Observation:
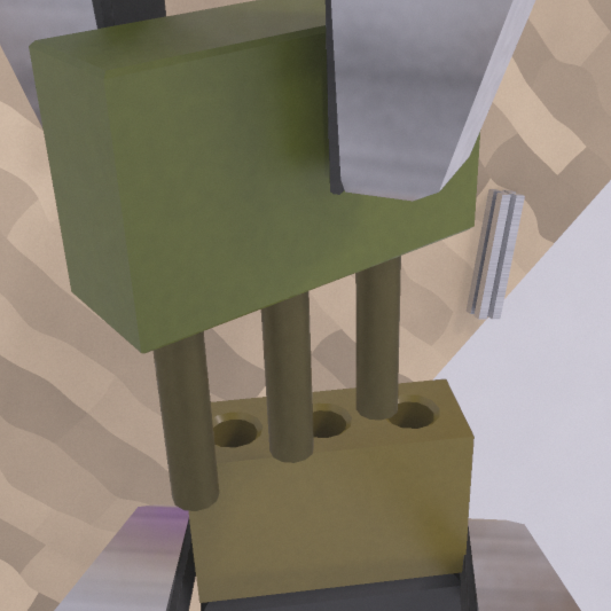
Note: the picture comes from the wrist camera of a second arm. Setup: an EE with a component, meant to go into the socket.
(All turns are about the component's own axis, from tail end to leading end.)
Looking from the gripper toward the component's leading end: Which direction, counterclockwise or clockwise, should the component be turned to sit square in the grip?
counterclockwise
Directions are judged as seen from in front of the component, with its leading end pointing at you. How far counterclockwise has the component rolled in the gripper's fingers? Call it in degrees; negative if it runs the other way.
28
